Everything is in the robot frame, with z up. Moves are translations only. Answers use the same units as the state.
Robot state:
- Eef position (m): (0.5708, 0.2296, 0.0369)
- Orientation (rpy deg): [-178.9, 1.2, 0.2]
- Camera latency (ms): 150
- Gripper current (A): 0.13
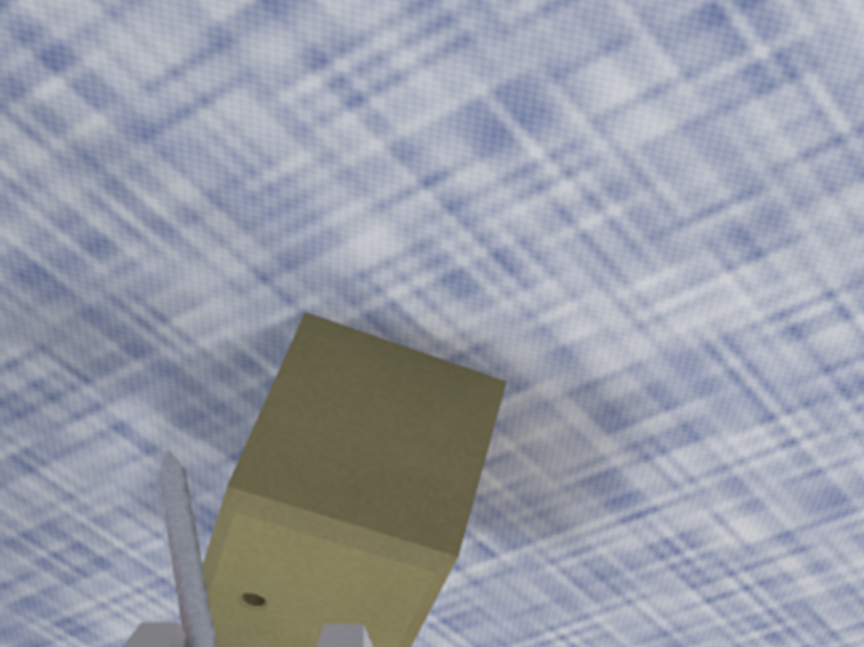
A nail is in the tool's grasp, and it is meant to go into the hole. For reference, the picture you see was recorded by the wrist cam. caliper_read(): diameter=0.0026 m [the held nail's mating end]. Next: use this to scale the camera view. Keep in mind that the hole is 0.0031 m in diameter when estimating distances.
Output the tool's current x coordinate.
0.5708 m
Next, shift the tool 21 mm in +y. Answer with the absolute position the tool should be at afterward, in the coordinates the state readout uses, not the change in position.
(0.5708, 0.2506, 0.0369)
